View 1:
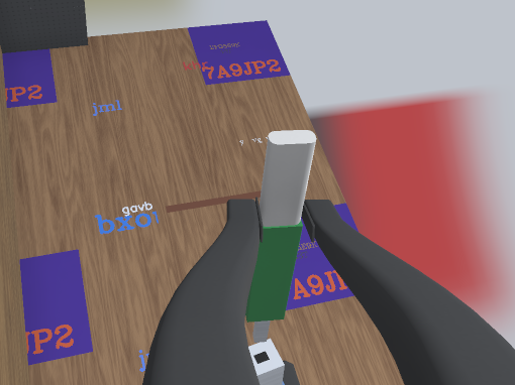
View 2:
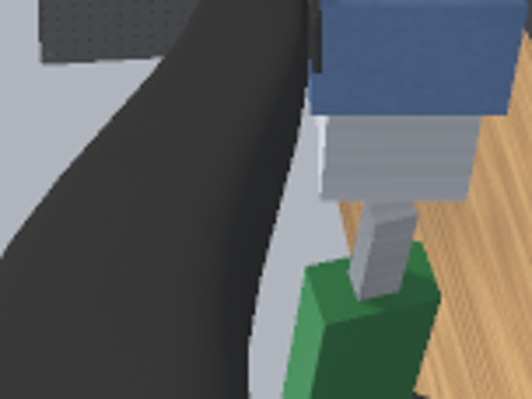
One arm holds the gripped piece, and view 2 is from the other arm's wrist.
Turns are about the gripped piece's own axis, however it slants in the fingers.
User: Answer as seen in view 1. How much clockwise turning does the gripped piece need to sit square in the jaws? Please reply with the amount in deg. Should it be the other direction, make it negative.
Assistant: 8
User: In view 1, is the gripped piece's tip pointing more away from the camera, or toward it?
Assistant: away
